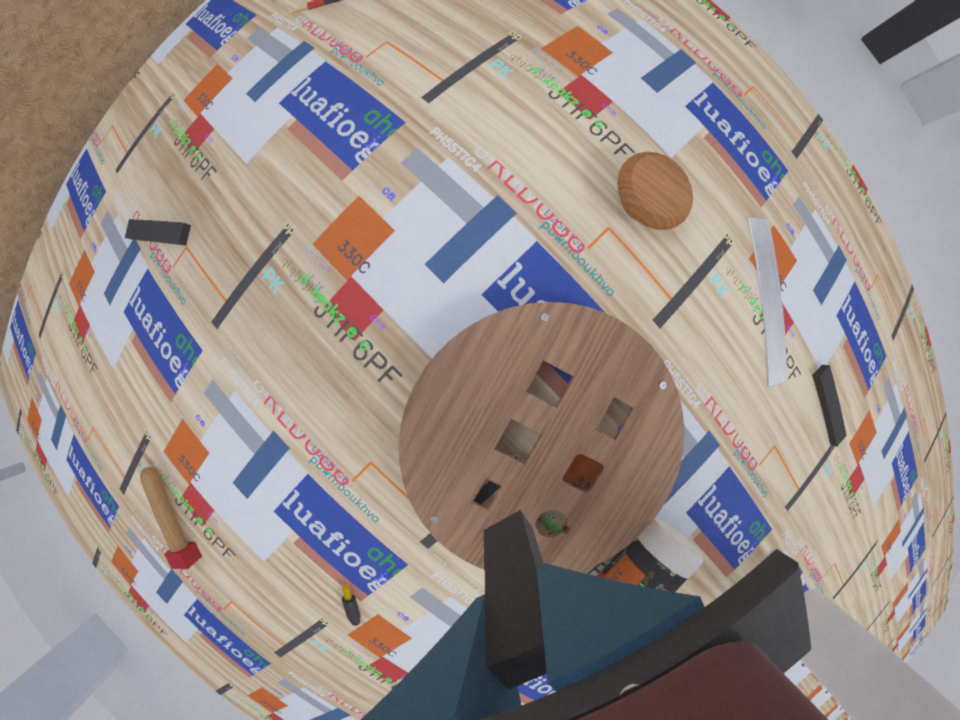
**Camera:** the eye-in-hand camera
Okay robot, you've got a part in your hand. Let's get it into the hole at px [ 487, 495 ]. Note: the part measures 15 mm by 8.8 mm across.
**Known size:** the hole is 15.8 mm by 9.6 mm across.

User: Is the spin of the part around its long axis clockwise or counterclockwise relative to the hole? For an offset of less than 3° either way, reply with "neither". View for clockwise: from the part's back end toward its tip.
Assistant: clockwise

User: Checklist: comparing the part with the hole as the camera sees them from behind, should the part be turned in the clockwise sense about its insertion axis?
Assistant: No

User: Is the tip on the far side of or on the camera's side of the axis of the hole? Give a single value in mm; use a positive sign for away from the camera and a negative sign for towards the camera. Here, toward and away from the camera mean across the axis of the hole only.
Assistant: -17

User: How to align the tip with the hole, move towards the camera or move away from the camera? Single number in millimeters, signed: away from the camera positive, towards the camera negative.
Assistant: 17

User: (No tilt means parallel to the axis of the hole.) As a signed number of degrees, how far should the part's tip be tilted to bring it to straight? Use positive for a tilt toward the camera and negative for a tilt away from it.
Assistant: +5°

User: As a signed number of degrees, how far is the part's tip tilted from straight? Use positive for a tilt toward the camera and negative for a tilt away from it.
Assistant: -5°

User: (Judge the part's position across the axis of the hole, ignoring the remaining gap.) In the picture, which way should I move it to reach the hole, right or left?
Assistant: left

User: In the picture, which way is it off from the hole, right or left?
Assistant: right

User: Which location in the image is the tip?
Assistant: [508, 529]

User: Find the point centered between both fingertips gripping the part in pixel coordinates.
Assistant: [518, 591]

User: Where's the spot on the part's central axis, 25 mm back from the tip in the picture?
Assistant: [513, 563]

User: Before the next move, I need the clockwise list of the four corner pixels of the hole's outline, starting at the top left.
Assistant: [486, 479], [502, 487], [488, 510], [472, 503]

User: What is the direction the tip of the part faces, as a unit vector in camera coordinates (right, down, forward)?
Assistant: [0.00, 0.00, 1.00]

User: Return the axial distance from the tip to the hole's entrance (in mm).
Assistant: 69

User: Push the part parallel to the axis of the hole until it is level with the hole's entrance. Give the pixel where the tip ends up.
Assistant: [498, 463]

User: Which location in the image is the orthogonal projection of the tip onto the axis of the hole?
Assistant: [490, 569]

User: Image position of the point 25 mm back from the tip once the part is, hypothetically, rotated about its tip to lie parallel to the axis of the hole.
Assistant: [513, 569]
